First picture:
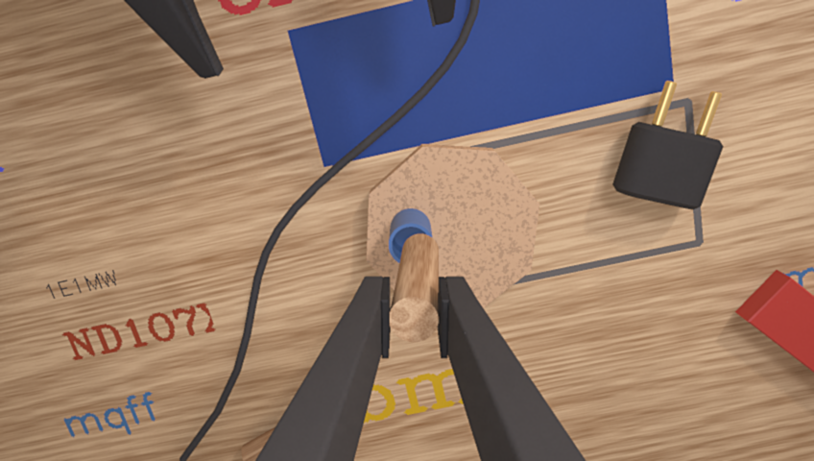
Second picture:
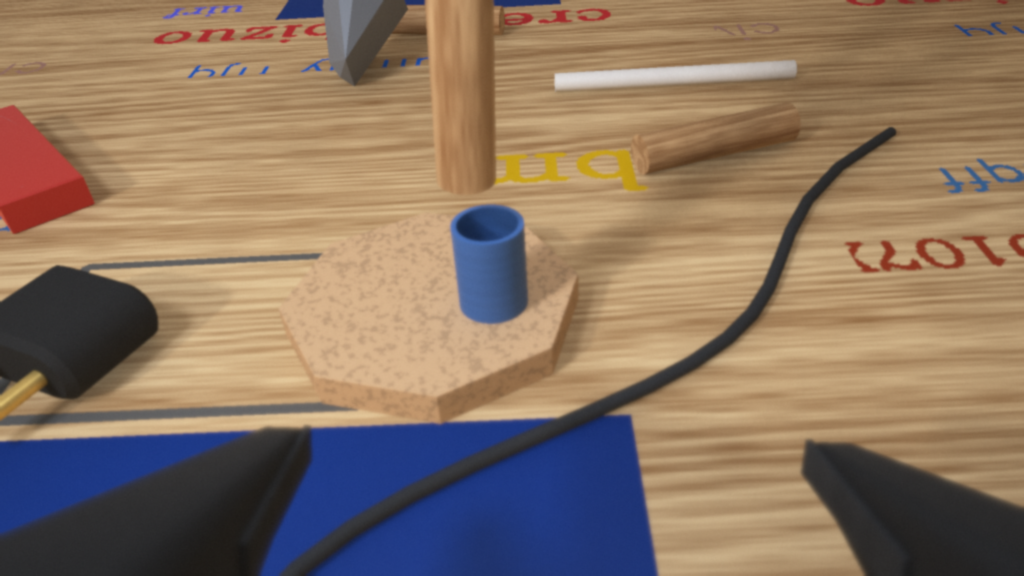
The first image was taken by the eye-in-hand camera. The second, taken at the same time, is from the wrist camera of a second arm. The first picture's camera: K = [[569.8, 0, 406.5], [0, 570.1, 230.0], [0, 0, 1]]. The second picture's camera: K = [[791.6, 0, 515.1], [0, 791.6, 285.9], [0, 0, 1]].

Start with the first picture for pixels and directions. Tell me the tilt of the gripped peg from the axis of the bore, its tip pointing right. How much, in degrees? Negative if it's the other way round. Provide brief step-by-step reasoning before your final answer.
Tip at [420, 251]
50 mm back along its center line: [414, 307]
If it were straight, that would be at [424, 307]
The difference has a component of 9.9 px left
At about 3.53 px/mm, that's 9.9 / 3.53 = 2.8 mm
Its rear end leans asin(2.8 / 50) = 3° that way, so its tip points right
Final answer: 3
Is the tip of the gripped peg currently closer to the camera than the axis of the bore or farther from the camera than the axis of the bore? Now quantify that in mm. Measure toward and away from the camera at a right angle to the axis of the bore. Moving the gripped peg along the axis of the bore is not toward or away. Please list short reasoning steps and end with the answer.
The first picture: tip at [420, 251], bore at [410, 245]
The second picture: tip at [466, 179], bore at [487, 223]
Let g be the gap along the axis, d the offset away from the first picture's camera, and s the offset to the right in the first picture
s ≈ 3.5 mm
In the first picture it looks 2.3 mm out along the axis: 0.31 g + 0.95 d - 0.02 s = 2.3
In the second picture it looks 10.4 mm out along the axis: 0.84 g + 0.52 d + 0.13 s = 10.4
Solving: g = 12.9 mm, d = -1.7 mm
Final answer: 1.7 mm closer
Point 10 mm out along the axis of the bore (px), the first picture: [411, 253]
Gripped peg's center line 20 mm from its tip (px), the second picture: [463, 96]
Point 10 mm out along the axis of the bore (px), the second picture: [483, 187]
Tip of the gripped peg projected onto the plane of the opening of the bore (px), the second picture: [471, 226]
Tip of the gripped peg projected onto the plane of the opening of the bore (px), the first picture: [419, 240]
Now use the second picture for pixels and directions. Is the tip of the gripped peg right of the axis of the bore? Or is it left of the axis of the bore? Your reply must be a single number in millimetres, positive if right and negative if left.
-3.8
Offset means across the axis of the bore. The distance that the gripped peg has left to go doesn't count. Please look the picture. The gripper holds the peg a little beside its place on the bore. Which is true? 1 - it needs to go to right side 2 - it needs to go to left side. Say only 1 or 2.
1
